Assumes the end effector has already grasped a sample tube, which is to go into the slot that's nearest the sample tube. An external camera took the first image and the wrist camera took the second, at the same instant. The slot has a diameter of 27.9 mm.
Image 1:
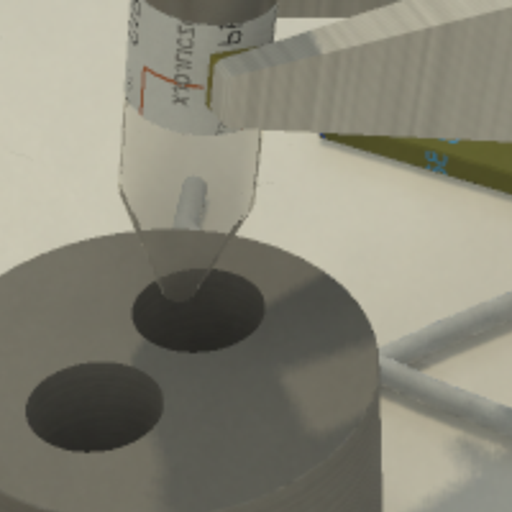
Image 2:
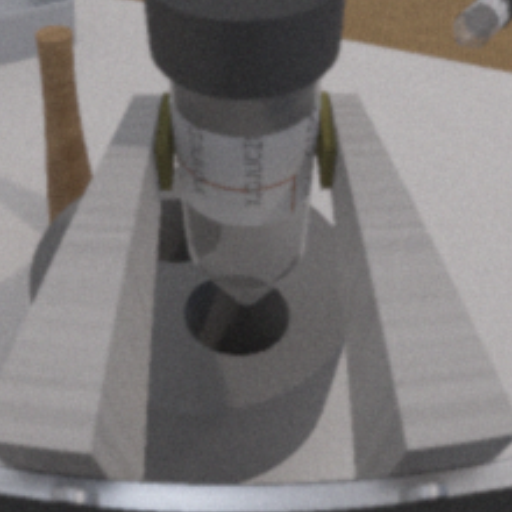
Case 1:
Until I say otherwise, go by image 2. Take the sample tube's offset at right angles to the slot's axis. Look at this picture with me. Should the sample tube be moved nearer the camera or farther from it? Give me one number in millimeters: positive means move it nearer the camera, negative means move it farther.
+3.4 mm
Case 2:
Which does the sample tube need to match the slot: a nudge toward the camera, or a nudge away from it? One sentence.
It needs a nudge toward the camera.
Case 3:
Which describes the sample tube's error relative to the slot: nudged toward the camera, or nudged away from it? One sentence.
It's nudged away from the camera.
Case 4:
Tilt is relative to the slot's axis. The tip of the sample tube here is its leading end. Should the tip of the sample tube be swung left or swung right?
It should be swung left.
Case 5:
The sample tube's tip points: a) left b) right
b
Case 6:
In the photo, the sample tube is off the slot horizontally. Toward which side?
The right side
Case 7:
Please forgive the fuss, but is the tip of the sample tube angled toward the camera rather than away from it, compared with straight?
No
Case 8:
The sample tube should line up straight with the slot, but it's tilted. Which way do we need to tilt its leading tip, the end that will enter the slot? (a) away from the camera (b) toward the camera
b
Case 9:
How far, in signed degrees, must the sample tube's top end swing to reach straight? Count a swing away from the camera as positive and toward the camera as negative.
+8°
